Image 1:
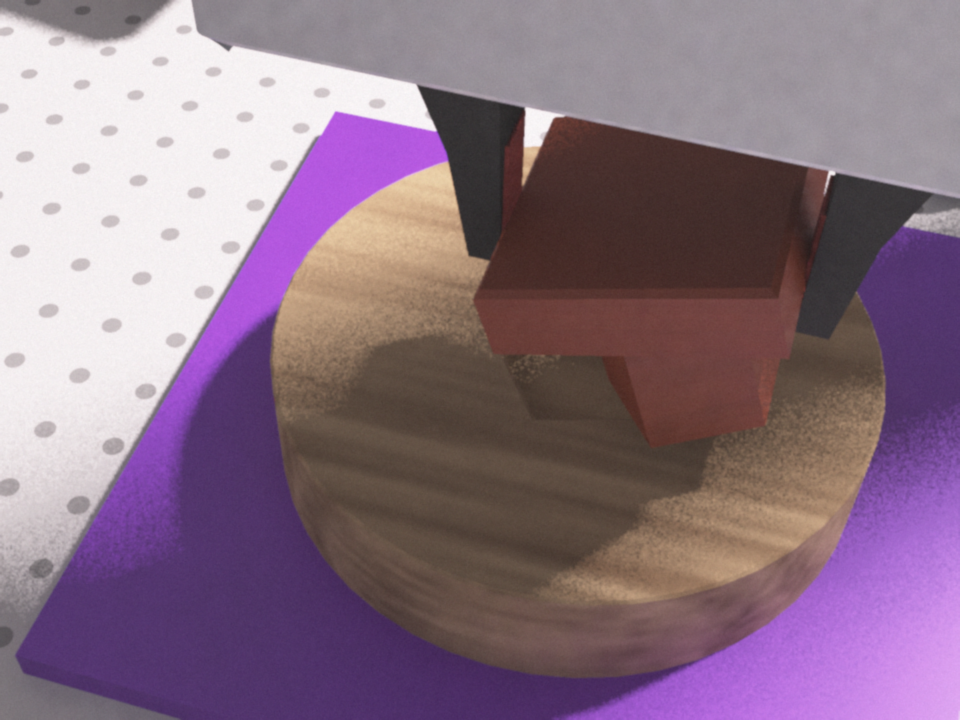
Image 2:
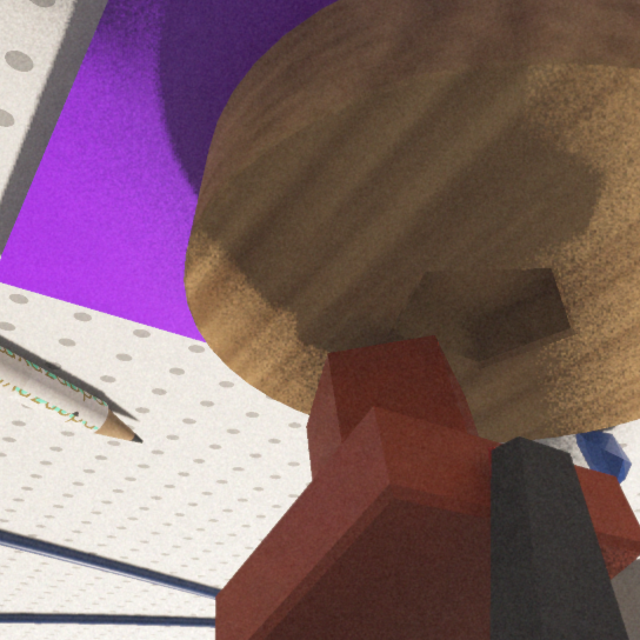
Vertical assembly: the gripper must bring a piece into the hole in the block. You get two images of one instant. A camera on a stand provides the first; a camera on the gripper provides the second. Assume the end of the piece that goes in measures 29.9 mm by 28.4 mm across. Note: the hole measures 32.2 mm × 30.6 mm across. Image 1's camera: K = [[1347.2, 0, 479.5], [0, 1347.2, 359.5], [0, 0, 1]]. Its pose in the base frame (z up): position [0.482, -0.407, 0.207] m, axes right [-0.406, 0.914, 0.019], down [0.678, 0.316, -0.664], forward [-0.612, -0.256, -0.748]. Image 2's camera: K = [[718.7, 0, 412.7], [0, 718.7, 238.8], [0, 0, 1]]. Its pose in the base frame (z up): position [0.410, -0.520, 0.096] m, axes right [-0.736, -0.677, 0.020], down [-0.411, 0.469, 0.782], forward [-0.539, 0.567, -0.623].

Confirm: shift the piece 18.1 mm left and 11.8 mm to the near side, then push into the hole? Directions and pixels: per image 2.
Not yet. That move goes the wrong way. Swing the piece's tail end 11° left and 14° to the far side, pivoting on its leading end. Shift the piece 18.1 mm right and 11.8 mm to the near side. Then slide it straight in.
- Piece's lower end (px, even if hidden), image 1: [699, 387]
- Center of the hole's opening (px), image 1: [588, 355]
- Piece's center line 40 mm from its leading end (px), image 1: [653, 200]
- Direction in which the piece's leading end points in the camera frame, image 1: [0.28, 0.71, 0.65]
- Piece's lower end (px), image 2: [384, 389]
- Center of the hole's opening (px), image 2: [483, 319]
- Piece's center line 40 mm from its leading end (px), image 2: [434, 606]
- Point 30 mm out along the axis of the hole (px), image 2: [500, 492]
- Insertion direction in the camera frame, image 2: [-0.02, -0.78, 0.62]
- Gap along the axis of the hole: 6.6 mm
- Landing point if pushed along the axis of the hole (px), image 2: [384, 356]
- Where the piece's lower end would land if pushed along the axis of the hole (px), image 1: [694, 412]

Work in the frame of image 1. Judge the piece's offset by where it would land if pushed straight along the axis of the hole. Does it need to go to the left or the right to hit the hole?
left

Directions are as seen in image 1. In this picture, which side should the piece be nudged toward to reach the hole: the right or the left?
It should be nudged toward the left.
